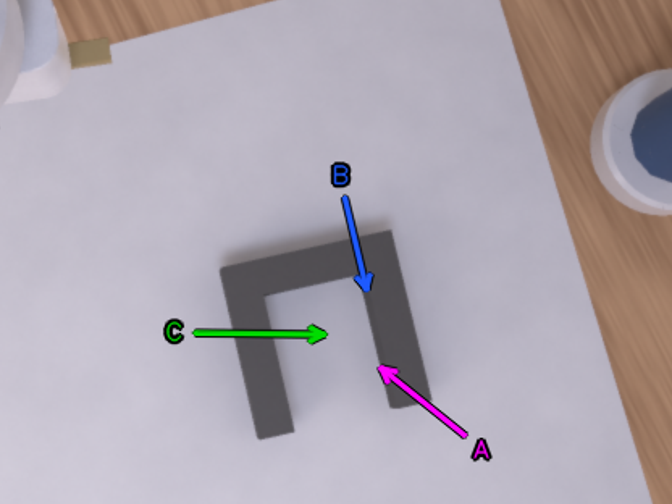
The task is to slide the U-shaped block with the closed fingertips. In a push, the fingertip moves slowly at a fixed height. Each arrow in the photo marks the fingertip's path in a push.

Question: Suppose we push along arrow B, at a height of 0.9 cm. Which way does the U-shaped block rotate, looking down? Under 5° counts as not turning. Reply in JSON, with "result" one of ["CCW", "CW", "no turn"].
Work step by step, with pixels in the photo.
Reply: The push goes from (344, 197) to (366, 288).
In the photo, it goes mostly down.
The center of mass is at (319, 319).
The push's line passes right of the center of mass.
Pushing down, right of the center of mass, turns it clockwise.
Answer: {"result": "CW"}
